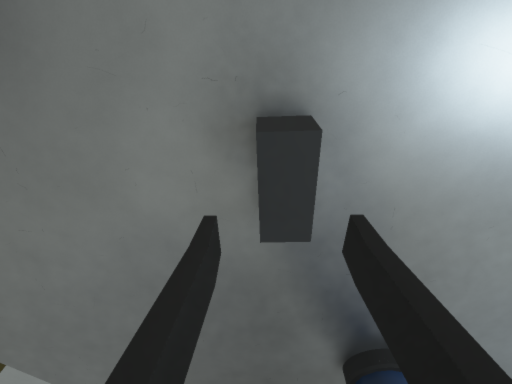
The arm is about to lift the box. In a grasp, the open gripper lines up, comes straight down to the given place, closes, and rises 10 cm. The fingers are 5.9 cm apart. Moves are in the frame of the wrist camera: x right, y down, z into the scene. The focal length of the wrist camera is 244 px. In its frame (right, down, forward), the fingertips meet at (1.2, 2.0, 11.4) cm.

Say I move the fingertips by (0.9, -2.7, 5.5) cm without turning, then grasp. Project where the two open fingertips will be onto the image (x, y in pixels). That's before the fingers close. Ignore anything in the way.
(244, 182) and (329, 181)

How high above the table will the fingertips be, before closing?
1.7 cm

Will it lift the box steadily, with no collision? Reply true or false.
true
